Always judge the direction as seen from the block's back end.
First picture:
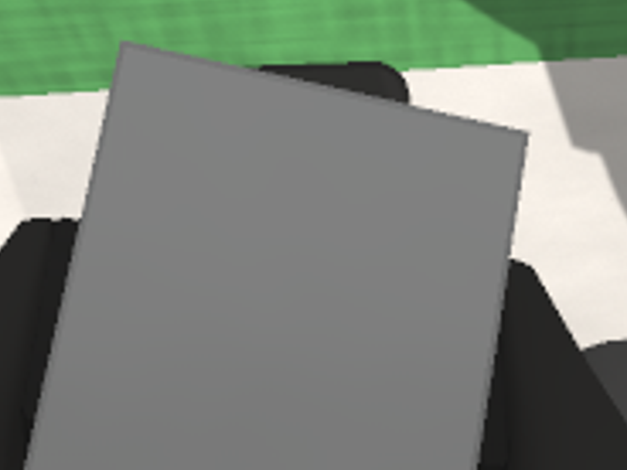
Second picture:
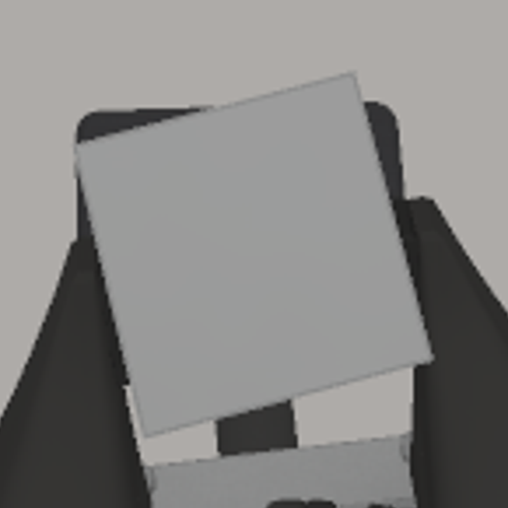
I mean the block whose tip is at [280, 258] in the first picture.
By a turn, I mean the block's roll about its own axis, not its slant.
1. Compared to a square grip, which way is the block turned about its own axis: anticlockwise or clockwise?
clockwise
